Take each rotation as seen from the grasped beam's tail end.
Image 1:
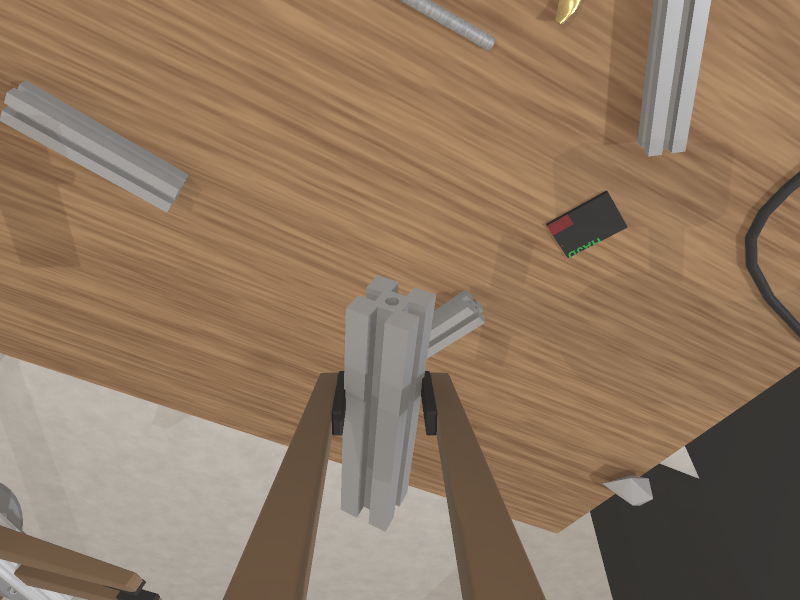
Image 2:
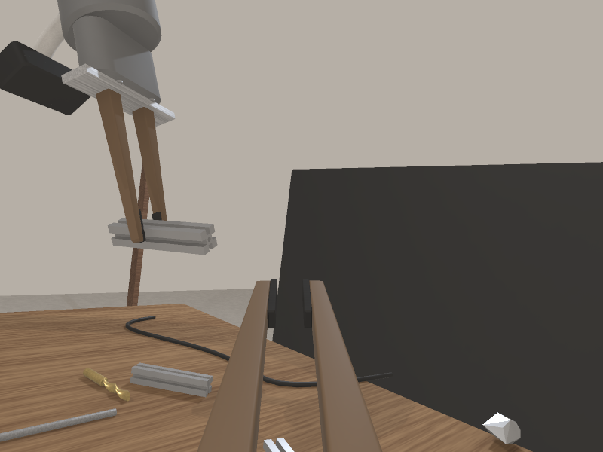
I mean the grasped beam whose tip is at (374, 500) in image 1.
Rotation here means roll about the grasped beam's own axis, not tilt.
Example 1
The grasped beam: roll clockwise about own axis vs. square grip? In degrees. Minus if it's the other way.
26.8
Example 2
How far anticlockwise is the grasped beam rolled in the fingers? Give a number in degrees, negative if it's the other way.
-26.8
